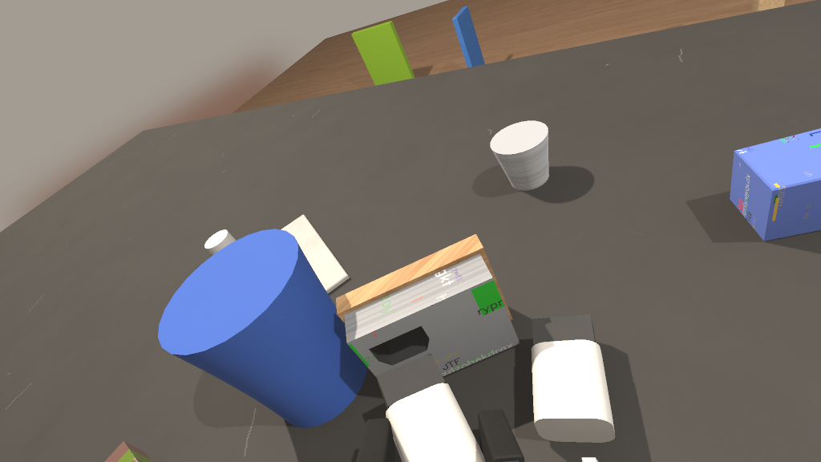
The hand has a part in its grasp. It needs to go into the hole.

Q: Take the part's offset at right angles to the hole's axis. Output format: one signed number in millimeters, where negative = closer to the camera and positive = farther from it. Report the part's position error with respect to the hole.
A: 2

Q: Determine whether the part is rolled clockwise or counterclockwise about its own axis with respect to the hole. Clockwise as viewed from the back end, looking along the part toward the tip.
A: clockwise

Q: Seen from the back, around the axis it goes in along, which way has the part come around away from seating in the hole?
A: Clockwise

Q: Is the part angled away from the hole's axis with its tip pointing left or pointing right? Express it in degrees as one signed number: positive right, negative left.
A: -11

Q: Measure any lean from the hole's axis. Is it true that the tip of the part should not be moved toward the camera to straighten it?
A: Yes

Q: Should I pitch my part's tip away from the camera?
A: Yes.

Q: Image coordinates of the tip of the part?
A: (404, 372)

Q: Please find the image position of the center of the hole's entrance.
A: (402, 348)

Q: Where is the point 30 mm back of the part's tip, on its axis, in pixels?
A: (437, 448)

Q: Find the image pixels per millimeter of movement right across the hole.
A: 2.5

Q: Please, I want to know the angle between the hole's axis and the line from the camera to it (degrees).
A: 52°

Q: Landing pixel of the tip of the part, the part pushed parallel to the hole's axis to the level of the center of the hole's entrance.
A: (400, 352)

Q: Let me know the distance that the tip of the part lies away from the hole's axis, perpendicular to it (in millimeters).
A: 3 mm
